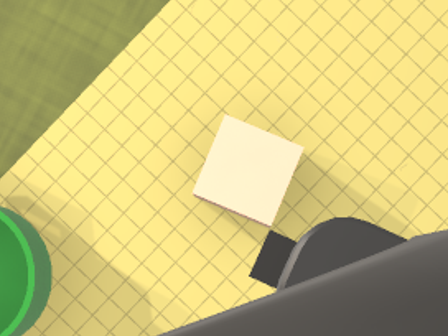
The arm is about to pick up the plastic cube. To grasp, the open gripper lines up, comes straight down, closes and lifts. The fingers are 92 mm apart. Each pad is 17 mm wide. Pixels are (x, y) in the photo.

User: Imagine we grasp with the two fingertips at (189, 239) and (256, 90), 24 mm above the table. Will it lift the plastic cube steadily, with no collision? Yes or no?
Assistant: Yes
